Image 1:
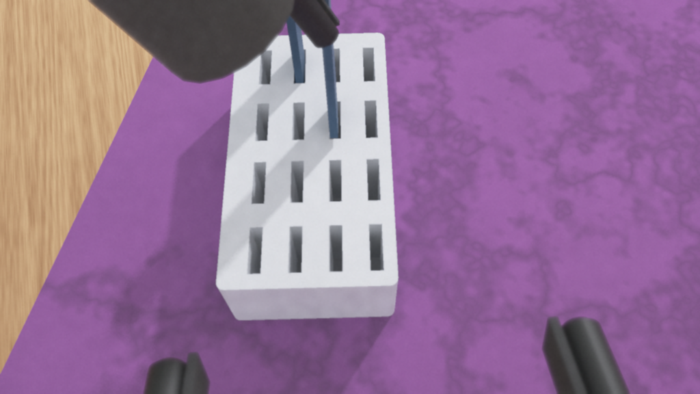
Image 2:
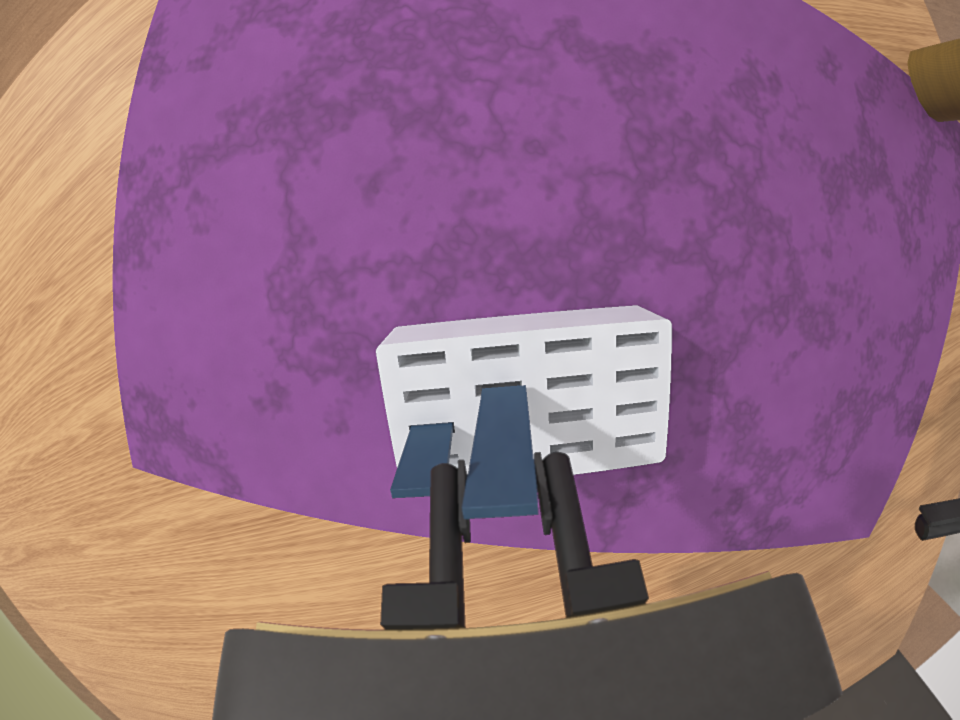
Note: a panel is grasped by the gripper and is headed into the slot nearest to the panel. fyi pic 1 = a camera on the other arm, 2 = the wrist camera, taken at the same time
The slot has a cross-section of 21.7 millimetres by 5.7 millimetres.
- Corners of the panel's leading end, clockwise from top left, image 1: (329, 105), (337, 105), (338, 138), (329, 138)
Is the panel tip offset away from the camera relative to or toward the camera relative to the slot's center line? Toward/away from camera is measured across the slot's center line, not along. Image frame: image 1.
Toward
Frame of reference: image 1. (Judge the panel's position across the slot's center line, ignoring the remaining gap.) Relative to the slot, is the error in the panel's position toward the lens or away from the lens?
Toward the lens
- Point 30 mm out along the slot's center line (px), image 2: (502, 414)
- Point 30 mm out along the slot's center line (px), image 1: (331, 79)
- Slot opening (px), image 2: (498, 388)
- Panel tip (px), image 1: (333, 121)
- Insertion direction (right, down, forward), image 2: [-0.02, -0.28, 0.96]
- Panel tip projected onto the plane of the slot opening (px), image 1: (334, 124)
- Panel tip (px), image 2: (504, 390)
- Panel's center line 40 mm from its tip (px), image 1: (329, 60)
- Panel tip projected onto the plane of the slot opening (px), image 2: (504, 389)
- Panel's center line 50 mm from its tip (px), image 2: (502, 440)
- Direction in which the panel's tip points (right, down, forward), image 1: [0.02, 0.53, 0.84]
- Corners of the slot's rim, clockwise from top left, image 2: (474, 385), (521, 380), (522, 392), (475, 396)
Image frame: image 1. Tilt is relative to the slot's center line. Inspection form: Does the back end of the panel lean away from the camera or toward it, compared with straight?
The back end leans 4° away from the camera.
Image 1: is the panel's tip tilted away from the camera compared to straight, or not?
no
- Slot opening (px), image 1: (334, 119)
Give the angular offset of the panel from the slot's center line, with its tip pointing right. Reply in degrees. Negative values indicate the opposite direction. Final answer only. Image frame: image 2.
4
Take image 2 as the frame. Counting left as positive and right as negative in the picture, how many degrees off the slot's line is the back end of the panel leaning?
4°
